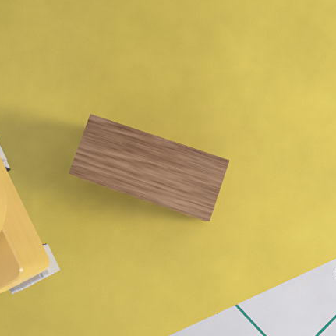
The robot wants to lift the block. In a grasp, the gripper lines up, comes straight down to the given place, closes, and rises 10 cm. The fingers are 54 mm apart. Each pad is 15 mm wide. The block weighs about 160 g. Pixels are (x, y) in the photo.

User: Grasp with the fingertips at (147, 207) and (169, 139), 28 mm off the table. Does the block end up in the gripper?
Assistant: Yes
